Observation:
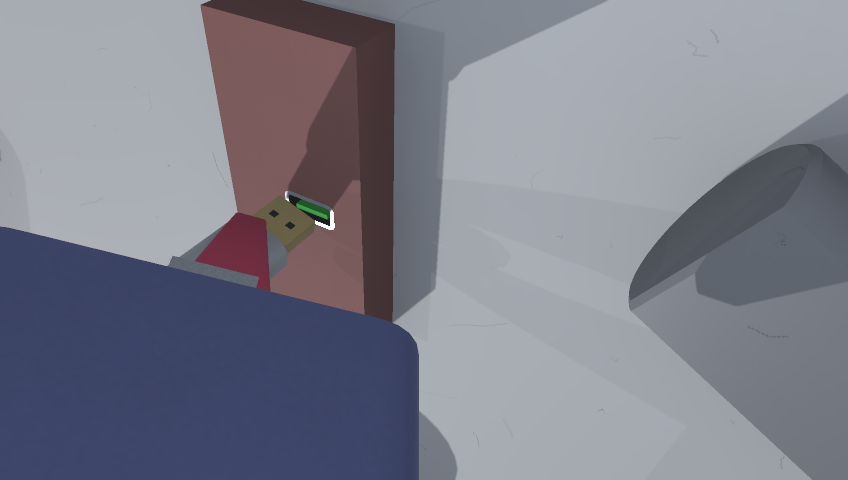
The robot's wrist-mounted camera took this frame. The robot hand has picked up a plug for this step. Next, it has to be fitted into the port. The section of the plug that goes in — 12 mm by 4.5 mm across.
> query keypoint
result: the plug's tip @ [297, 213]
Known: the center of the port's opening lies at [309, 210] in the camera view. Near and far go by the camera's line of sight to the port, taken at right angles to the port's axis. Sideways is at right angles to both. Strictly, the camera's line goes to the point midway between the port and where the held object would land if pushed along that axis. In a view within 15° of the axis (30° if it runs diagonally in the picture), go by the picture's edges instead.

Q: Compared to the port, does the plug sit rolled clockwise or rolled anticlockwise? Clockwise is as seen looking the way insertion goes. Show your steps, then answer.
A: Across its leading end, its midline runs from [279, 200] to [315, 226]
Matched to the port, that would run from [279, 204] to [315, 222]
So it's rolled about 15° clockwise
Answer: clockwise
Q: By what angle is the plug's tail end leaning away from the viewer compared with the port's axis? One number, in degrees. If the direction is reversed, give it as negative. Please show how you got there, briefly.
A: Leading end at [297, 213]
10 mm back along its center line: [269, 235]
If it were straight, that would be at [271, 234]
The difference has a component of 2.1 px away from the viewer
At about 2.34 px/mm, that's 2.1 / 2.34 = 0.9 mm
Its tail end leans asin(0.9 / 10) = 5° that way, so its leading end points toward the viewer
Answer: 5
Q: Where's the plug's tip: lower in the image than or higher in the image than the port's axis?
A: higher
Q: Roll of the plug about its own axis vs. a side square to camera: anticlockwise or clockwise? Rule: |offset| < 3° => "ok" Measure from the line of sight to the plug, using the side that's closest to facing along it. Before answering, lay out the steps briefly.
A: Across its leading end, its midline runs from [279, 200] to [315, 226]
Square to the camera, that would run from [282, 194] to [312, 232]
So it's rolled about 28° anticlockwise
Answer: anticlockwise
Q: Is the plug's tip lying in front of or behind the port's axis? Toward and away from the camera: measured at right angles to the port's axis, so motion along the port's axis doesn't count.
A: behind
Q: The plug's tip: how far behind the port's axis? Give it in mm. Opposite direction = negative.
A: 2.0
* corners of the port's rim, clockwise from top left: [288, 193], [329, 209], [330, 226], [290, 210]
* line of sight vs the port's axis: 52°
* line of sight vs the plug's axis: 58°
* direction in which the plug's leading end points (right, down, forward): [0.57, -0.55, 0.61]
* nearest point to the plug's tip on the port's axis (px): [304, 214]
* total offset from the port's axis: 2.5 mm
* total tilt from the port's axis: 5°
